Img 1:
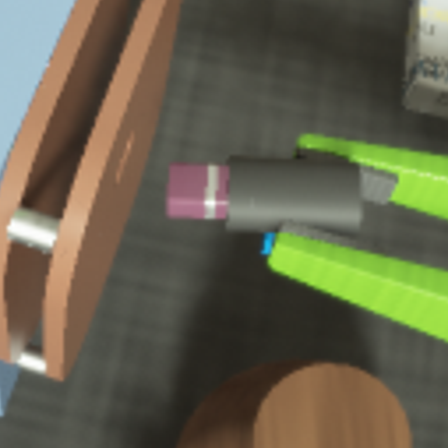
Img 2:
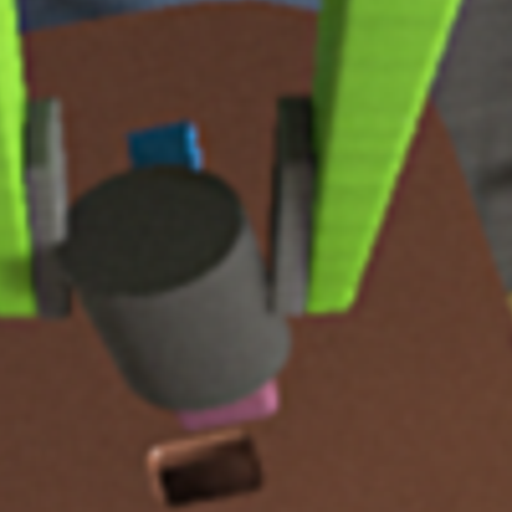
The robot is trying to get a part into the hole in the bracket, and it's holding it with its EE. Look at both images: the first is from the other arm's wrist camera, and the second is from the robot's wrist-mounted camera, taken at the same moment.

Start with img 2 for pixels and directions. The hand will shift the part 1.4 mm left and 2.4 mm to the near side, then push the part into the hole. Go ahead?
Not yet. Tilt the part's rear end 10 deg right and 9 deg to the far side, pivoting on its tip. Twist it 6 deg counterclockwise, as seen from its rear end. Then make that move, and guide it straight in.
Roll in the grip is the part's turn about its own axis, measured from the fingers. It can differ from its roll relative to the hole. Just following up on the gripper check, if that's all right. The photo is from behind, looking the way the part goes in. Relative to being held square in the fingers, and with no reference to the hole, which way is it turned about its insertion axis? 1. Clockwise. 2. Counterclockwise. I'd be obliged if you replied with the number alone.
2
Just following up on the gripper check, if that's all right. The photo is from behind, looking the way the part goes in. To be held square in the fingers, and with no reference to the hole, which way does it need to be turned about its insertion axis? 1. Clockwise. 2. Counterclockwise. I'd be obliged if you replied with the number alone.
1
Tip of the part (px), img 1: (168, 189)
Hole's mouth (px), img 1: (124, 158)
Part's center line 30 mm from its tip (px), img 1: (352, 197)
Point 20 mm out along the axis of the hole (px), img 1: (243, 194)
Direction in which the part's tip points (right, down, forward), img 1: [-0.99, -0.05, 0.10]
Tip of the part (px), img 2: (225, 396)
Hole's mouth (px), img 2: (206, 469)
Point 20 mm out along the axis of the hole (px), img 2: (208, 343)
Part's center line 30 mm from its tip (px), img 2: (150, 234)
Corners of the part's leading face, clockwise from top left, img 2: (175, 377), (268, 359), (276, 414), (182, 432)
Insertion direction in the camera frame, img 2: [0.03, 0.45, 0.89]
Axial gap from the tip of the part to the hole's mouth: 8.2 mm
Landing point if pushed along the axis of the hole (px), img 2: (223, 444)
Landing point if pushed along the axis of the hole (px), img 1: (120, 174)
